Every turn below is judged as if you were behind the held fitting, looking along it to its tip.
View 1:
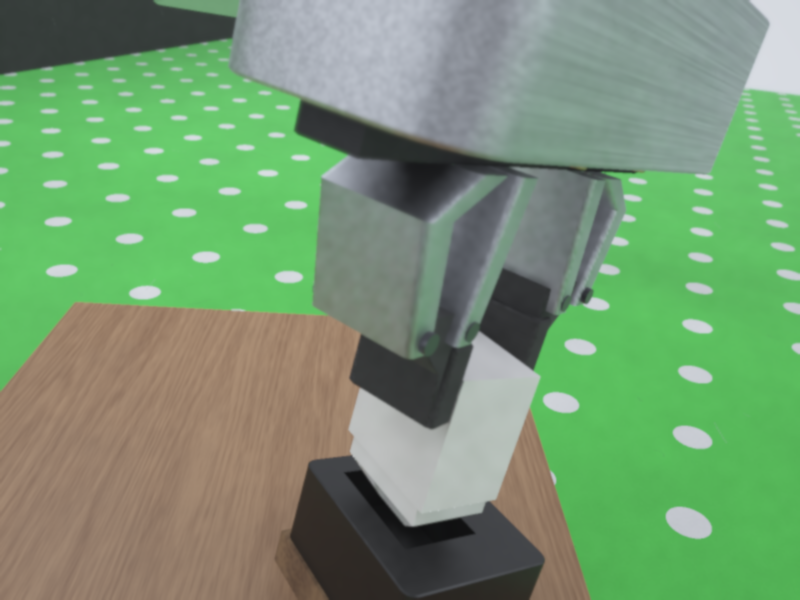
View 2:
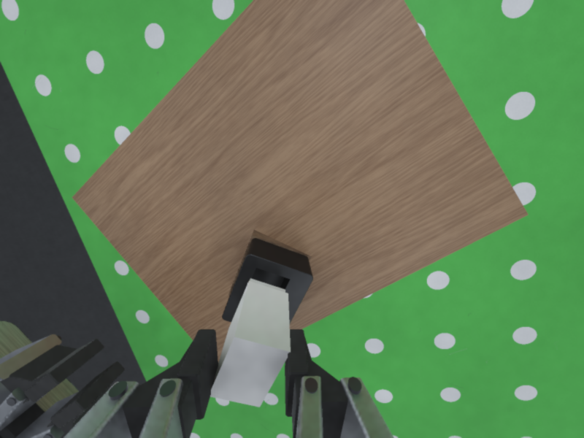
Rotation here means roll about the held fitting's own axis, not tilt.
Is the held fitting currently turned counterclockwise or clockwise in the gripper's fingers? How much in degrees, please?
20° clockwise
